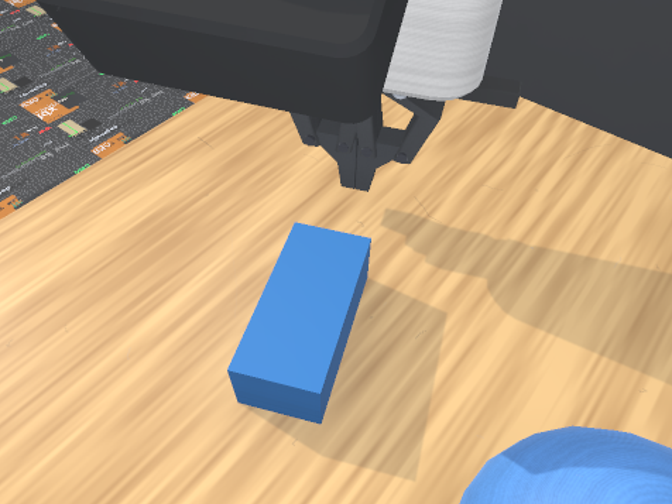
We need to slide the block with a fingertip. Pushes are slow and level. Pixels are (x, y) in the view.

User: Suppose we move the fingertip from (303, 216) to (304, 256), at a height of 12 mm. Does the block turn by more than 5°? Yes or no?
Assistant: No
